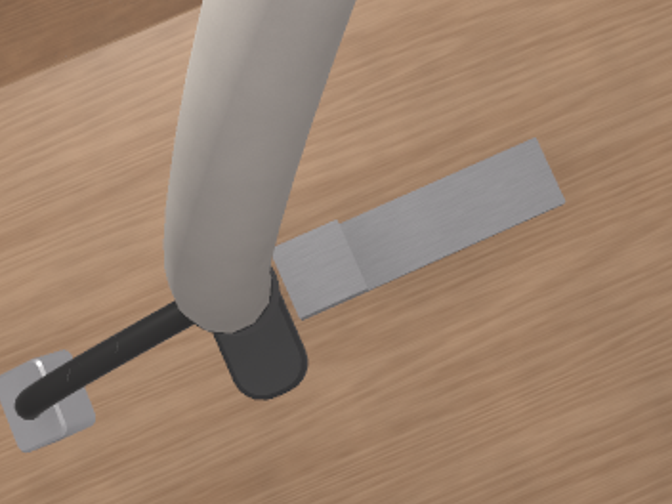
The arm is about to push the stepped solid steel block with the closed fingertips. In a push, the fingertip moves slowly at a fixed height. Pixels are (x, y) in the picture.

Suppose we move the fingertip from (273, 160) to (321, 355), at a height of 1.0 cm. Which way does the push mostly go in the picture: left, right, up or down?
down

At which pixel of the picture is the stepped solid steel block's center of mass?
(384, 243)

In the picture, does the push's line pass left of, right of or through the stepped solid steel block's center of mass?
Left of it

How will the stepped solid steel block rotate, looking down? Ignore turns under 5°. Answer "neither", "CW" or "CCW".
CCW
